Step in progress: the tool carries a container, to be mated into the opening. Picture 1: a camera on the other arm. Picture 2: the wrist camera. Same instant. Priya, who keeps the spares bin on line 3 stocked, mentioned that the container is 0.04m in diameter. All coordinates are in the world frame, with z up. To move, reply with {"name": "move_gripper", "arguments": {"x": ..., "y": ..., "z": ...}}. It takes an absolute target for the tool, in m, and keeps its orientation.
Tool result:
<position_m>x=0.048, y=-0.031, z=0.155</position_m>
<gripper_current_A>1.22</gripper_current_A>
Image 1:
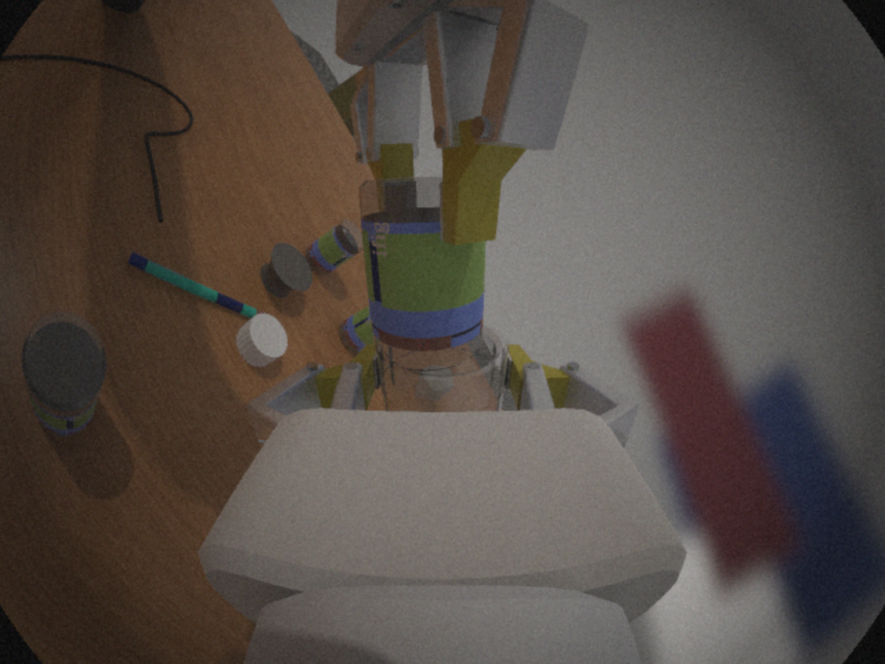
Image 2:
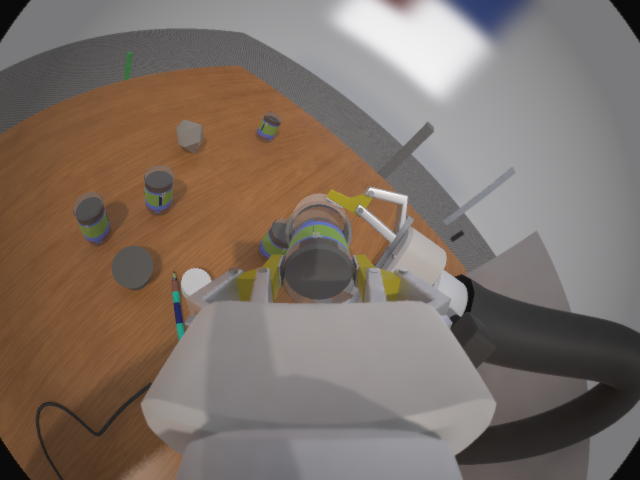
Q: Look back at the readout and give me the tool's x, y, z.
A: x=0.048, y=-0.031, z=0.155
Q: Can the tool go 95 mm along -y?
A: {"name": "move_gripper", "arguments": {"x": 0.048, "y": -0.126, "z": 0.155}}
